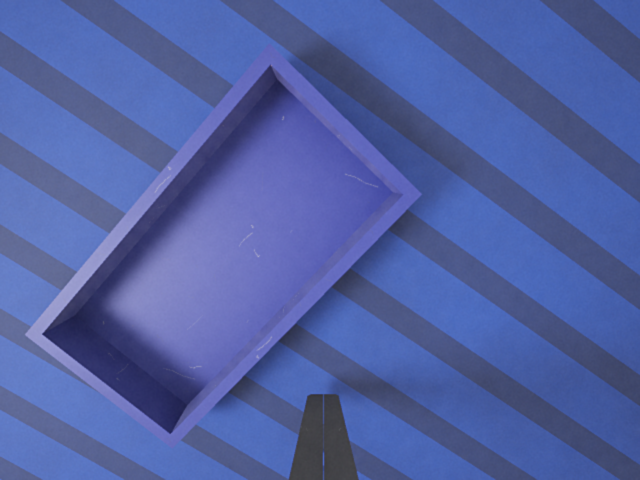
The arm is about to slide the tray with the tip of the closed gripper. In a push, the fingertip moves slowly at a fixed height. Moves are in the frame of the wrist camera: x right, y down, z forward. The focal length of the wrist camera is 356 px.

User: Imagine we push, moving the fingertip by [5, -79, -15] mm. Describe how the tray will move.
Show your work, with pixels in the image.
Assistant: The push goes from [323, 400] to [337, 187].
In the image, it goes mostly up.
The center of mass is at [226, 257].
The push's line passes right of the center of mass.
Pushing up, right of the center of mass, turns it counterclockwise.
Answer: It slides, and turns counterclockwise by about 20° (seen from above).

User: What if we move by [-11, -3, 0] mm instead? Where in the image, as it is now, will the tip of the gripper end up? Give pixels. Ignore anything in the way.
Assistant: [294, 391]

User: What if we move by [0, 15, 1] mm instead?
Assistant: [323, 439]

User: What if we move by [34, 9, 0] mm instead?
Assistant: [412, 423]

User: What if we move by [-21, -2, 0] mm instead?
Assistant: [268, 396]
